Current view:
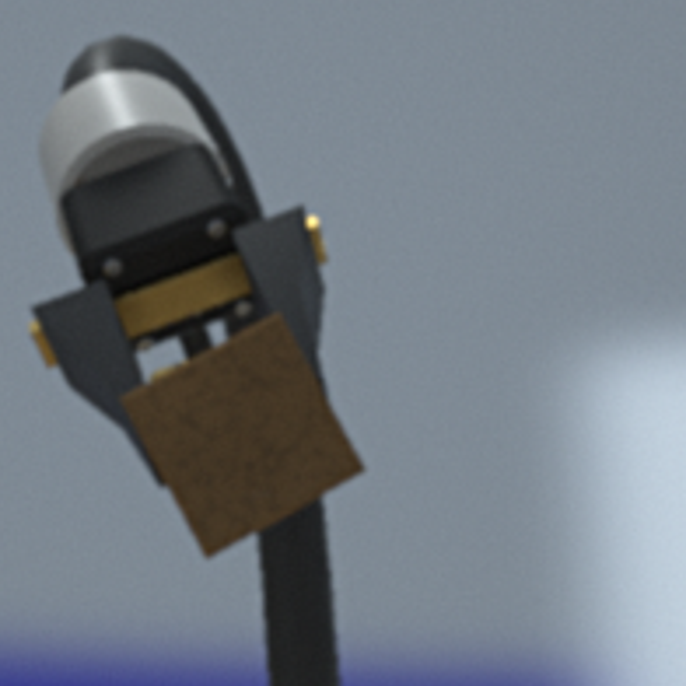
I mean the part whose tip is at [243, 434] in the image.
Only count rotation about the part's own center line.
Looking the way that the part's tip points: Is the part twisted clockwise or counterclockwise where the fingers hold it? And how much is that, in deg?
7° clockwise
